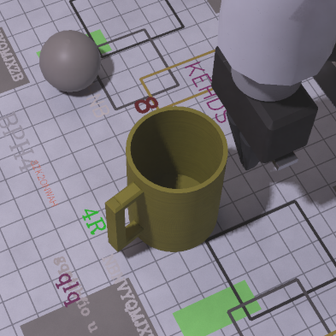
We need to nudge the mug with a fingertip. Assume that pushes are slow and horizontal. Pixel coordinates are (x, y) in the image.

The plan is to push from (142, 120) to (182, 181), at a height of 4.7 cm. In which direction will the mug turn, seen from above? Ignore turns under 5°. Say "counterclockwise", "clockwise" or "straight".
clockwise

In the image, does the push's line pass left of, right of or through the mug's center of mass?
Right of it

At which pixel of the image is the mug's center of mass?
(168, 190)

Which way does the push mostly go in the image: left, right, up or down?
down
